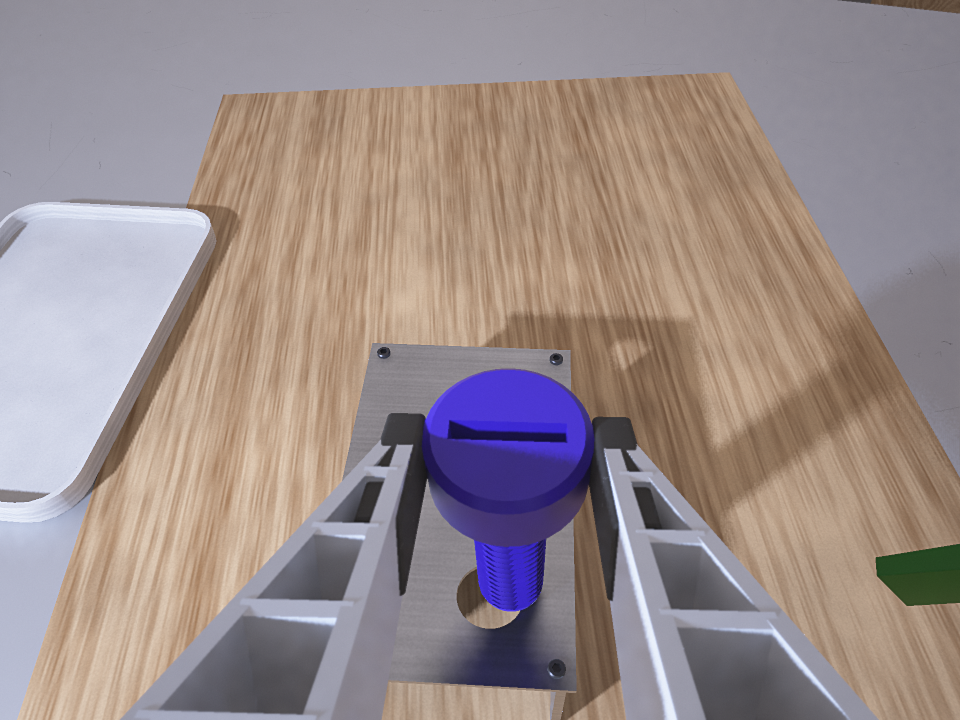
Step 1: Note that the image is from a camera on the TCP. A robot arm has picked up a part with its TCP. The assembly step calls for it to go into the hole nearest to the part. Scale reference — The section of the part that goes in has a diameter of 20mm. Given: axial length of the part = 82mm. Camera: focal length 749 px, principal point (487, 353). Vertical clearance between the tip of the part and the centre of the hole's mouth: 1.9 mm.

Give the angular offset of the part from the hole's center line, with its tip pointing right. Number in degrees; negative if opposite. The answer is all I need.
1

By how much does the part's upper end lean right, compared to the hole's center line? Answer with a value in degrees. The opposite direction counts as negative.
-1

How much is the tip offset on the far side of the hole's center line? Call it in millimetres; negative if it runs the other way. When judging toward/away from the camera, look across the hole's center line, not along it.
3.8

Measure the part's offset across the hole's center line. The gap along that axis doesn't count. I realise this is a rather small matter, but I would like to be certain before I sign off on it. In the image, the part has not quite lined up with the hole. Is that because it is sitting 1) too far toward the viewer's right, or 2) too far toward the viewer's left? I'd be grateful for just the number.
1

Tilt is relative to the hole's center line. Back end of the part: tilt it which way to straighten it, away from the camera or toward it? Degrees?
Away from the camera, 3°
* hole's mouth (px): (490, 595)
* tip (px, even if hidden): (511, 580)
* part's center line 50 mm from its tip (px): (509, 502)
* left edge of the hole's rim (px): (456, 595)
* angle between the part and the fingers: 63°
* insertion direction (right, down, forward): [0.01, 0.67, 0.75]
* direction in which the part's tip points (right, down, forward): [0.04, 0.63, 0.77]
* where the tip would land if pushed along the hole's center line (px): (511, 583)
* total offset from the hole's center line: 7.4 mm
